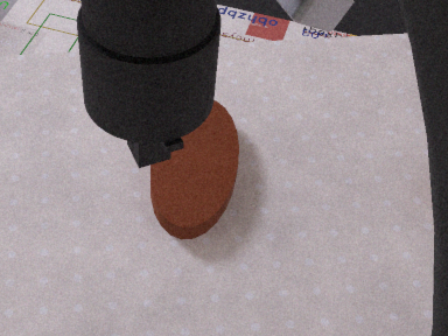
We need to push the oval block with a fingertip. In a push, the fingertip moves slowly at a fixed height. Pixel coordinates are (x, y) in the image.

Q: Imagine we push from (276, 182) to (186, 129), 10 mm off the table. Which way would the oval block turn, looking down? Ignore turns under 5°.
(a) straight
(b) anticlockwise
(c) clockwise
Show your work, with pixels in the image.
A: In the image, it goes mostly left.
The center of mass is at (194, 164).
The push's line passes above the center of mass.
Pushing left, above the center of mass, turns it counterclockwise.
Answer: b
